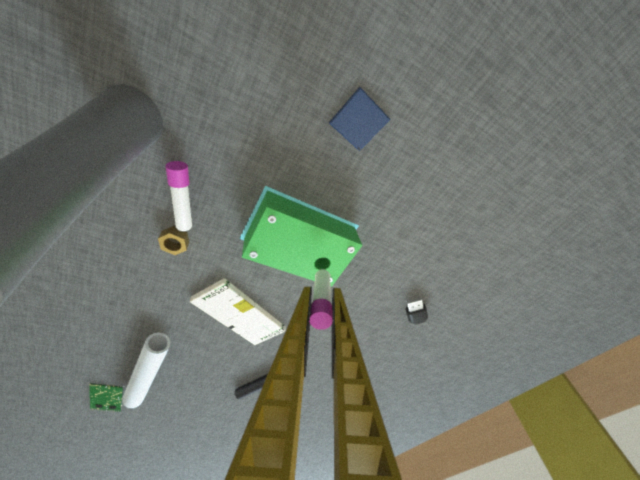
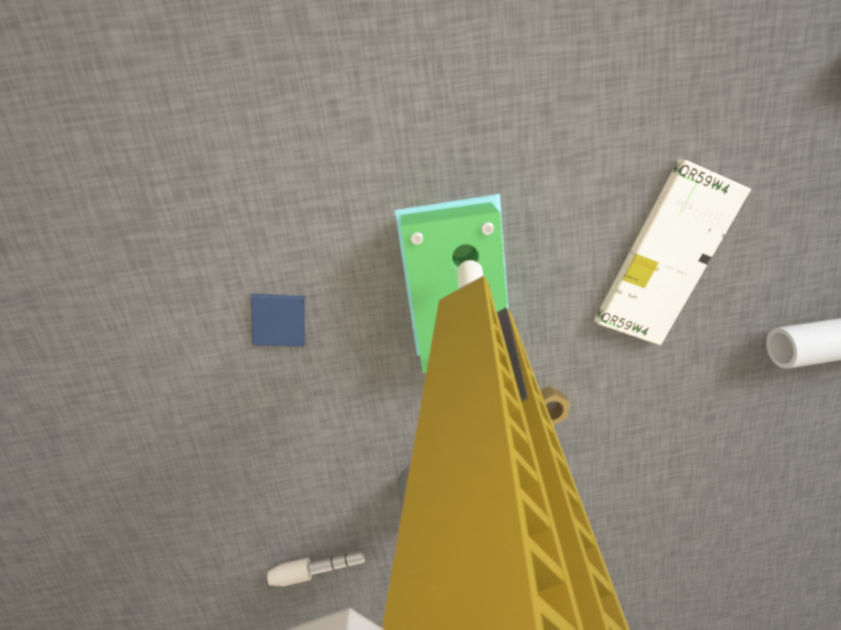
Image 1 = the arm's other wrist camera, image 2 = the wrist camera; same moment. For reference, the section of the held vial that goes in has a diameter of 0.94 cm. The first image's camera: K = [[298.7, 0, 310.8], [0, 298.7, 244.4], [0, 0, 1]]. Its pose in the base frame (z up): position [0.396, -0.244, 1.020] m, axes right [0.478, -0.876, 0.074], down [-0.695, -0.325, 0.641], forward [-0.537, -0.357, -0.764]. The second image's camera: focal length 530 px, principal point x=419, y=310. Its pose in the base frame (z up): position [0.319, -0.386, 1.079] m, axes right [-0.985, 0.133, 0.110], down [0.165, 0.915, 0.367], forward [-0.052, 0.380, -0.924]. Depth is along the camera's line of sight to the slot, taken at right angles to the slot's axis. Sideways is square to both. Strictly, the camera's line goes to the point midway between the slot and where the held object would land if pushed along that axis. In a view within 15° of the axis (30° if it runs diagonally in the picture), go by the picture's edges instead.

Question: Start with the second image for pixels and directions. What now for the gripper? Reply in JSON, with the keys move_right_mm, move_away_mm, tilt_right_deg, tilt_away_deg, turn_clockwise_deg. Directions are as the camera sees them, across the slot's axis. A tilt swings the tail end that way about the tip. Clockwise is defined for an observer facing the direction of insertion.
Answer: {"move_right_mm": 0.4, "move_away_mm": -1.5, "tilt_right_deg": 7, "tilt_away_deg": -11, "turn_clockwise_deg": 0}
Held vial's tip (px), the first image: x=322, y=275
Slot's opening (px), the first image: x=322, y=264
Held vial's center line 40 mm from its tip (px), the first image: x=321, y=318
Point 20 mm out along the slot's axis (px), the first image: x=327, y=285
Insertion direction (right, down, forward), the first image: [-0.11, -0.59, 0.80]
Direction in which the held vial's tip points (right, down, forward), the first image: [0.06, -0.45, 0.89]
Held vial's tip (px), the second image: x=469, y=270
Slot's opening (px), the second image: x=465, y=257
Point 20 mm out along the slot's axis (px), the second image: x=471, y=273
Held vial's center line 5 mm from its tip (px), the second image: x=470, y=277
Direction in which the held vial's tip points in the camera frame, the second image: [0.00, -0.58, 0.81]
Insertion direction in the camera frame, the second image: [-0.04, -0.38, 0.92]
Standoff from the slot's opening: 11 mm
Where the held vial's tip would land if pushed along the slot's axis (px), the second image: x=465, y=261
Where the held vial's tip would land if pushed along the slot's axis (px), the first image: x=320, y=263
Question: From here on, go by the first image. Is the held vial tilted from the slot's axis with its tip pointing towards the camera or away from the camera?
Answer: Away
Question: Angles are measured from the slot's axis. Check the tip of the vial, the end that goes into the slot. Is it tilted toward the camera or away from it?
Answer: Away from it
